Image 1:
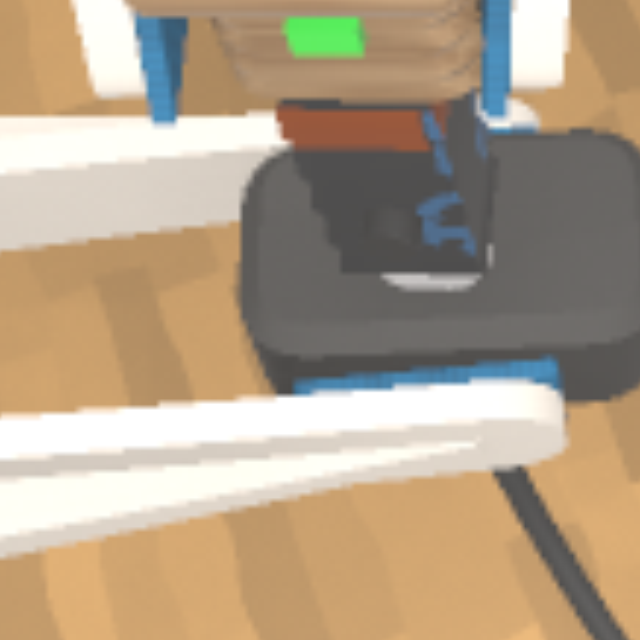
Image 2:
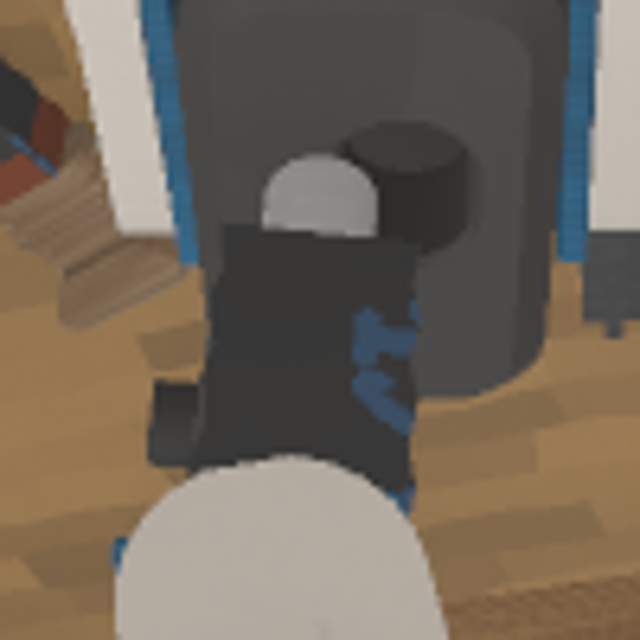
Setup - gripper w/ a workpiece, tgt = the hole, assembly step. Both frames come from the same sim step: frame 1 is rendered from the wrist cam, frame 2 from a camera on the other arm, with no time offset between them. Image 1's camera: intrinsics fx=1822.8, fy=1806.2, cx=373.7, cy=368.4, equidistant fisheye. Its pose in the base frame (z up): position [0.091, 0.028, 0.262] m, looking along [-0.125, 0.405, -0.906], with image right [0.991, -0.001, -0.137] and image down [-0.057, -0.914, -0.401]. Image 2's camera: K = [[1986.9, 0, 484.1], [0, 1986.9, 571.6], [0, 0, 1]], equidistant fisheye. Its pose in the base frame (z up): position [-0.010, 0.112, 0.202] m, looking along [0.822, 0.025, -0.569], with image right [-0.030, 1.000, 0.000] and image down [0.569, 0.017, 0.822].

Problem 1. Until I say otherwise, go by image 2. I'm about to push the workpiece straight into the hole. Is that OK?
Not yet. Swing the workpiece's rear end 5° to the far side, pivoting on its tip. Turn it 8° counterclockwise, as seen from its rear end. Shift the workpiece 5.1 mm right and 1.6 mm to the near side. Then guide it straight in.
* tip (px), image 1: (434, 257)
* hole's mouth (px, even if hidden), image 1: (420, 211)
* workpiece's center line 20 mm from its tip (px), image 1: (396, 147)
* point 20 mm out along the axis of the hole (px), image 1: (400, 96)
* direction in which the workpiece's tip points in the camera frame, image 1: [0.18, 0.40, 0.90]
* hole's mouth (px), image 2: (404, 198)
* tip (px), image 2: (318, 217)
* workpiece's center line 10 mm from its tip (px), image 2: (308, 335)
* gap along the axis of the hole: 0.5 mm
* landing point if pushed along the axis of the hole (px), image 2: (319, 211)
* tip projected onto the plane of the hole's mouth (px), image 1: (435, 260)
